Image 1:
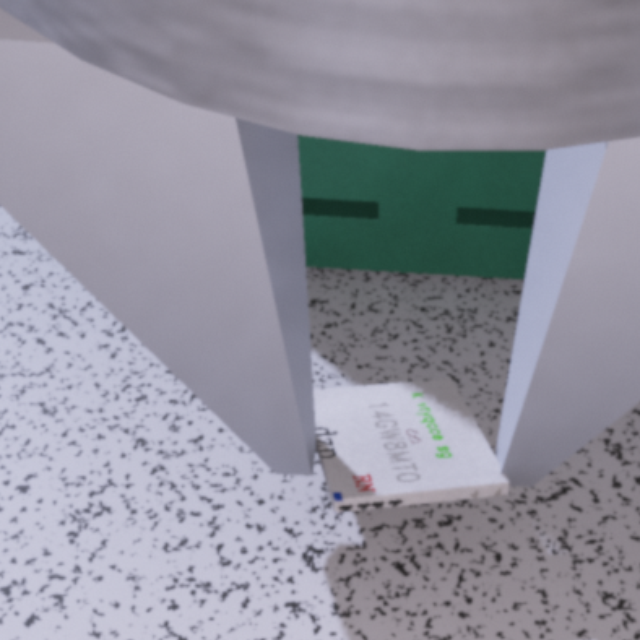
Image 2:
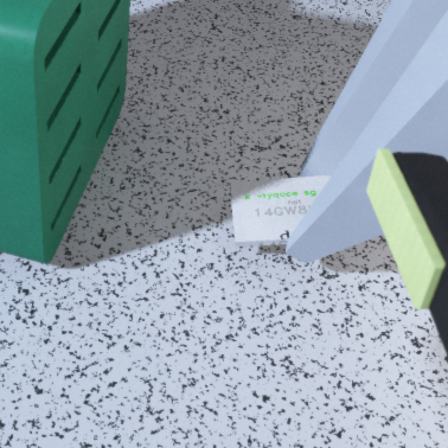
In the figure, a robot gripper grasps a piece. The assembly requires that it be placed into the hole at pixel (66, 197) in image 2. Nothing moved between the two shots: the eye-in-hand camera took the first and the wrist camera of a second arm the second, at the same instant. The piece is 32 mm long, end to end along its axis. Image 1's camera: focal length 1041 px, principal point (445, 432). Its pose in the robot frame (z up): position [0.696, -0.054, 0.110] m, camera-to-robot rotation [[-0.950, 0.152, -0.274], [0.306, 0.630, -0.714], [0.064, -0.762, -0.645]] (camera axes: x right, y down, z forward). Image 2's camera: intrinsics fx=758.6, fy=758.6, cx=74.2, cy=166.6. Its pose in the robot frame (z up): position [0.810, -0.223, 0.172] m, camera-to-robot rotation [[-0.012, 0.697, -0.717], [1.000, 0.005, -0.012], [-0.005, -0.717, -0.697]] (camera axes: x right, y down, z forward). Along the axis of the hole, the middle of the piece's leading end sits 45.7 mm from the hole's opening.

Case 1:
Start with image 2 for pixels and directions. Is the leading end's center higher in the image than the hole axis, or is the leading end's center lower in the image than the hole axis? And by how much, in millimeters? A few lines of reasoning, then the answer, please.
Leading end at (232, 213), hole at (66, 197)
Gap along the axis ≈ 45.7 mm
Pushed straight in, it lands at (83, 178)
Its miss has a component of 22.5 px up in the image
Scale that way ≈ 3.38 px/mm
Offset = 22.5 / 3.38 = 6.7 mm
Final answer: 6.7 mm higher
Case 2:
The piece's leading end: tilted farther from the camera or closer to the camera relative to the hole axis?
Closer
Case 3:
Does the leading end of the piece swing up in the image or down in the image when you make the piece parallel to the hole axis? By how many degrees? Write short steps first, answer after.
Leading end at (232, 213)
20 mm back along its center line: (303, 208)
If it were straight, that would be at (302, 230)
The difference has a component of 21.1 px up in the image
At about 3.49 px/mm, that's 21.1 / 3.49 = 6.0 mm
Its tail end leans asin(6.0 / 20) = 17° that way, so its leading end points down in the image
Final answer: 17 degrees up
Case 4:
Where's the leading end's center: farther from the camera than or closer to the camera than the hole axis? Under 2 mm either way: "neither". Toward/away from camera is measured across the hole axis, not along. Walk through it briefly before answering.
Image 2: leading end at (232, 213), hole at (66, 197)
Image 1: leading end at (378, 389), hole at (310, 207)
Let g be the gap along the axis, d the offset away from image 2's camera, and s the offset downward in image 2
s ≈ -6.7 mm
In image 2 it looks 48.0 mm out along the axis: 0.97 g + 0.24 d = 48.0
In image 1 it looks 16.5 mm across the axis (right is positive): 0.82 d - 0.58 s = 16.5
Solving: g = 45.7 mm, d = 15.4 mm
Final answer: Farther
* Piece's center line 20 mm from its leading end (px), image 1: (404, 452)
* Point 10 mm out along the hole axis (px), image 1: (304, 233)
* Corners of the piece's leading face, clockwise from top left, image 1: (302, 389), (451, 378), (450, 389), (302, 401)
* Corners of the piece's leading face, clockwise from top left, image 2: (229, 182), (234, 242), (235, 247), (230, 187)
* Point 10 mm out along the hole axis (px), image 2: (100, 205)
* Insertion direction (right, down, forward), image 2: [-0.95, -0.22, 0.24]
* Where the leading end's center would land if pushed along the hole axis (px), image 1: (391, 244)
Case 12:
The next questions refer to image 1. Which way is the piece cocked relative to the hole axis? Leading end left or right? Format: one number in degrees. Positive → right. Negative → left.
-12
